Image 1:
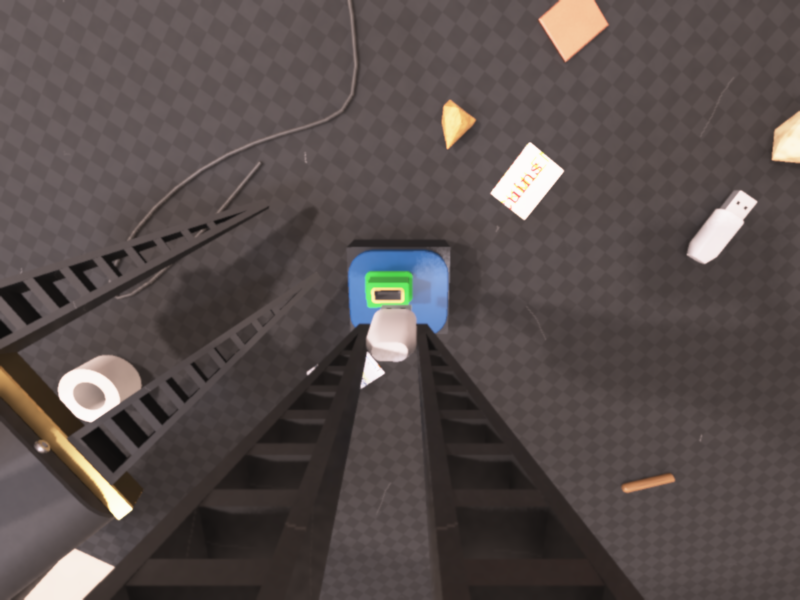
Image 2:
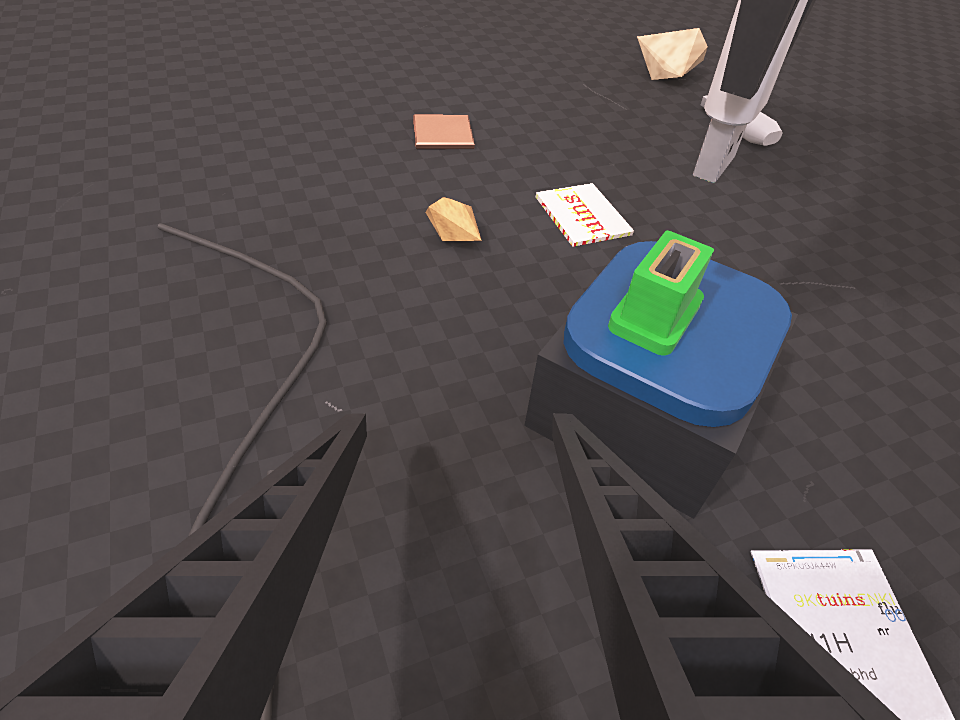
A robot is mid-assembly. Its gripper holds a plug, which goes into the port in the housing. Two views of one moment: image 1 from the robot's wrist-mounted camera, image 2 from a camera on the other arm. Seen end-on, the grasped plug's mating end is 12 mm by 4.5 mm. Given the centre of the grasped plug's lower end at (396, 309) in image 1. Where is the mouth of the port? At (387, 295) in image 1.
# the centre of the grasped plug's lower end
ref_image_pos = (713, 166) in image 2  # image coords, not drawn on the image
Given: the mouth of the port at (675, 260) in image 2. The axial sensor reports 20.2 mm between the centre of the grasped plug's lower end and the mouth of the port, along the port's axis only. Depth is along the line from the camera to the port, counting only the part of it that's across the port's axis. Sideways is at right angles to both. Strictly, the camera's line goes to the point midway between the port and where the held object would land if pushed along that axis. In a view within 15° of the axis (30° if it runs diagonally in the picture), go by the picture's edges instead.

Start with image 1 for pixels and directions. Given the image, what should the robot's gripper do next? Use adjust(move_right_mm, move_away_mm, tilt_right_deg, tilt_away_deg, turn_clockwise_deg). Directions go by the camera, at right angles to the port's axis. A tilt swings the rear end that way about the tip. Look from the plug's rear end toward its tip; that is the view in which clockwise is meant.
adjust(-4.5, 0.6, 2, 0, 0)
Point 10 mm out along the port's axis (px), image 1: (386, 301)
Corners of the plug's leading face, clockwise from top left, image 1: (381, 304), (411, 304), (411, 315), (381, 314)
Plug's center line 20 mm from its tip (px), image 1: (393, 327)
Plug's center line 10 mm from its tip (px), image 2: (731, 117)
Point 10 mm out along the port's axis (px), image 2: (689, 221)
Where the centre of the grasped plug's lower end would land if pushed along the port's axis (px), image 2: (682, 250)
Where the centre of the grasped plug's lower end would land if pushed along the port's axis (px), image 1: (397, 295)
